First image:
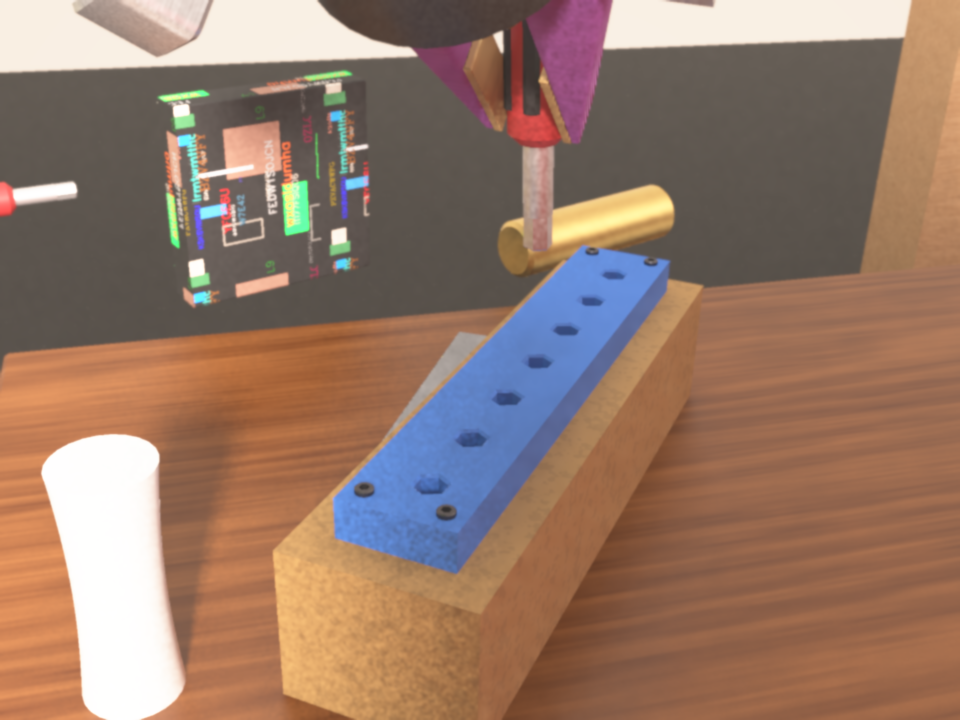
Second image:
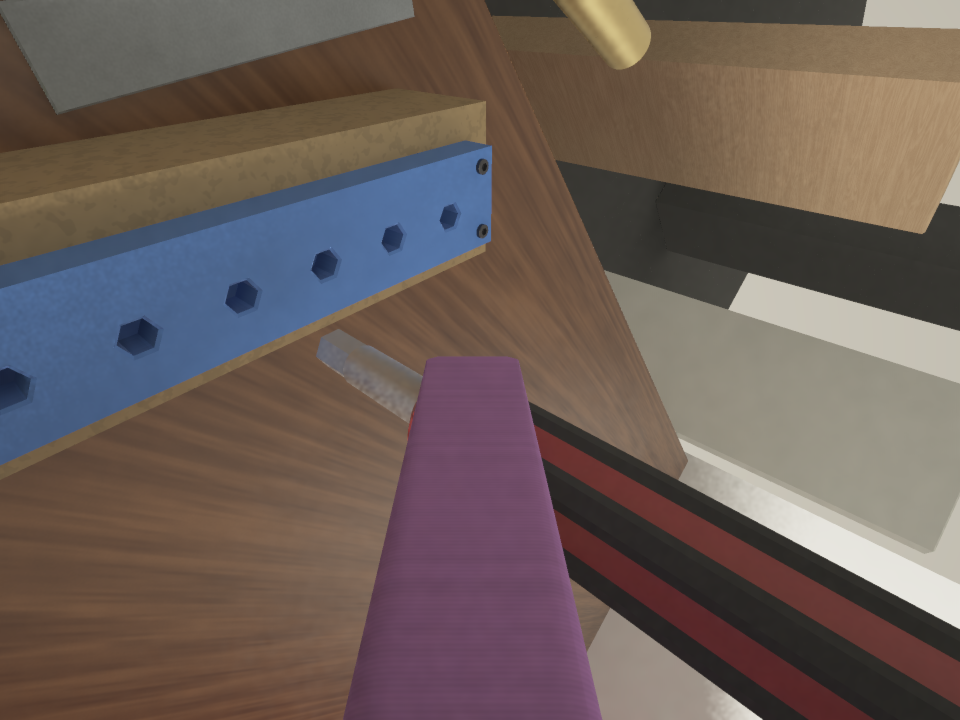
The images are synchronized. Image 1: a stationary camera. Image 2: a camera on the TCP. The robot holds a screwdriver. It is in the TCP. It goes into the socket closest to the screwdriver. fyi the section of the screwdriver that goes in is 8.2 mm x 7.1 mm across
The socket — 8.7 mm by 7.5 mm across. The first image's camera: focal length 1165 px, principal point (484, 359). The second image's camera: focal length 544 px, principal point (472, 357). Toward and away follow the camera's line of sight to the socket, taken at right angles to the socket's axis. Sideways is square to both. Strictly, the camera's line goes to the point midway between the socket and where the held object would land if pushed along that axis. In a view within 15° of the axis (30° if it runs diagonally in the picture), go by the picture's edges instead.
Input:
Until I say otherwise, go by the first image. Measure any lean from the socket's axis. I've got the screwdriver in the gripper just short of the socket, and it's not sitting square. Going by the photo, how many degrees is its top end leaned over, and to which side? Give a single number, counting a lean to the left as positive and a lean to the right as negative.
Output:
2.5°
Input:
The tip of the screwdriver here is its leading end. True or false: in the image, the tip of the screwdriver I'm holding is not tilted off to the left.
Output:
True
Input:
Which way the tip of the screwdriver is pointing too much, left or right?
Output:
It points too much to the right.
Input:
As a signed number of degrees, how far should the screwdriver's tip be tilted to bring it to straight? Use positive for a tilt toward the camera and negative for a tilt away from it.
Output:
+1.8°
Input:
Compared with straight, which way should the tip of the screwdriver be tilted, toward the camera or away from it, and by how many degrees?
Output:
Toward the camera, 1.8°
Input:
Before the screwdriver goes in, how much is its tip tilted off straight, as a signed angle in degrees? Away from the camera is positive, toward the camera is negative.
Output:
+1.8°
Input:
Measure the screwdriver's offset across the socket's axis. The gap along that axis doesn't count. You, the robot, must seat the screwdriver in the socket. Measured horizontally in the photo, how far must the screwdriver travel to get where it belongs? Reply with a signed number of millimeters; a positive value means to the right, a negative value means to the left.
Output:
+1.6 mm
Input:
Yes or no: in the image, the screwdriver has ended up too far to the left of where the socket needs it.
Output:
Yes
